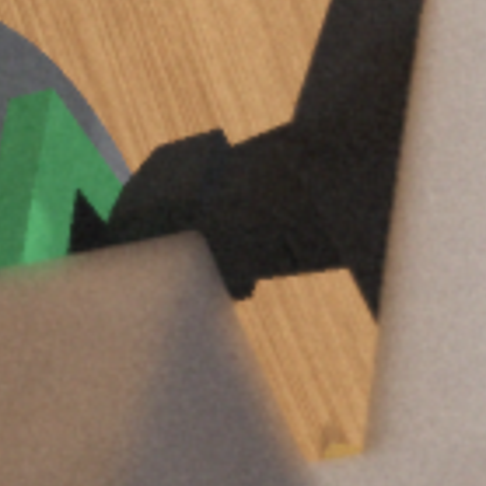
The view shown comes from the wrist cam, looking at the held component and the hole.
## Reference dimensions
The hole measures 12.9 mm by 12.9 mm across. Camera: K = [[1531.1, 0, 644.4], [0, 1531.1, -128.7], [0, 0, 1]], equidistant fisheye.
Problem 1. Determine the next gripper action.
Tilt the held component's back end 2° to the far side, pivoting on its tip. Roll it 19° counterclockwise, as seen from its back end. Move the held component 2.9 mm toward the bottom of the picture and 3.4 mm to the near side. Then guide it straight in.

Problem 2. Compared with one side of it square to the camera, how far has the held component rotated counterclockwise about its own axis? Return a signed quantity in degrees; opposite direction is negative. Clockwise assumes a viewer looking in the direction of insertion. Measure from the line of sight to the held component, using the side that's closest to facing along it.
+28

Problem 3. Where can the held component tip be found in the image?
(130, 239)

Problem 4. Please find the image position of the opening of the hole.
(101, 277)

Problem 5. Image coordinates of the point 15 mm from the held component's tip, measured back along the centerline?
(267, 202)

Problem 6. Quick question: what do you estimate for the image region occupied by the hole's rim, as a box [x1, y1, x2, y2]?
[60, 184, 136, 368]

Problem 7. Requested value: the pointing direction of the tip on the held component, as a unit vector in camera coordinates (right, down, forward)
[-0.95, 0.30, 0.07]

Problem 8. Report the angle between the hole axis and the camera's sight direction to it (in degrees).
64°

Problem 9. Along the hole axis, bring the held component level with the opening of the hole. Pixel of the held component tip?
(108, 244)

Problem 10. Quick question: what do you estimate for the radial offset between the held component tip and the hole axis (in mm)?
4.5 mm
